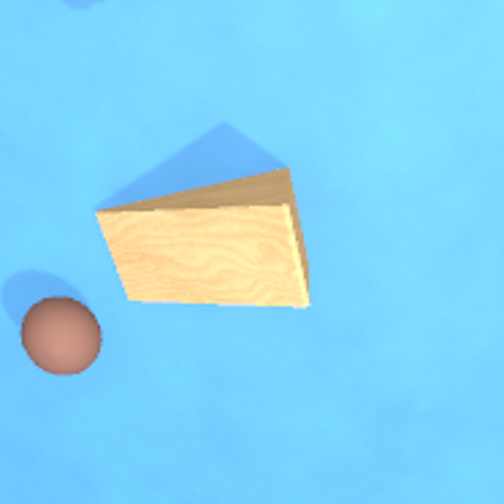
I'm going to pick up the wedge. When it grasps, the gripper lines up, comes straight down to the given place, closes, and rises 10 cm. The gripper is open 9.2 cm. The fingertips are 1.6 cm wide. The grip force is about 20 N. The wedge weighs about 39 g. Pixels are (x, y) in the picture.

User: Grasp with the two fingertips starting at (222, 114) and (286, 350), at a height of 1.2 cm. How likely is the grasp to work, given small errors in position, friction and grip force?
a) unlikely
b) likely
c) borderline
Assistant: b
